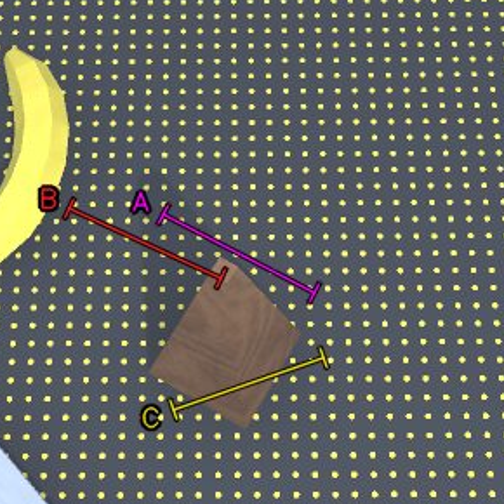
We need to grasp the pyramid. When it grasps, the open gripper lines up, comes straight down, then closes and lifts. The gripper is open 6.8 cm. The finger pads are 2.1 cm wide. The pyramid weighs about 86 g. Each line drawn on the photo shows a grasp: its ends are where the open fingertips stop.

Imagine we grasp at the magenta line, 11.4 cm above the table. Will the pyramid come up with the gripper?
Yes.
